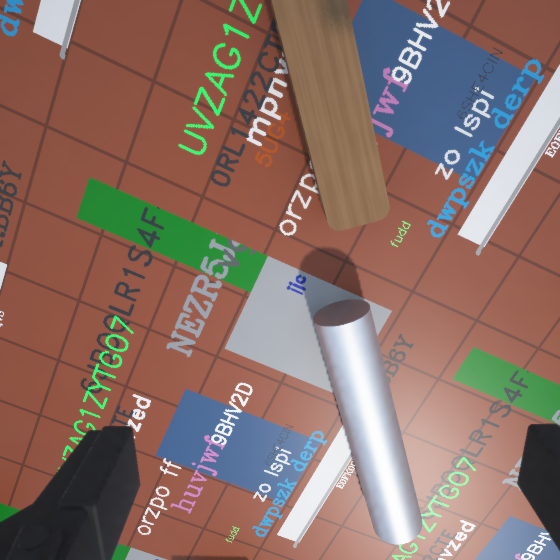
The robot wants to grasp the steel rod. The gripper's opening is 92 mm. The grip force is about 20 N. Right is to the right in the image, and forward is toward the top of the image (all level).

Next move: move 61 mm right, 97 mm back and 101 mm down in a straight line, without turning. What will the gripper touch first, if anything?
Nothing
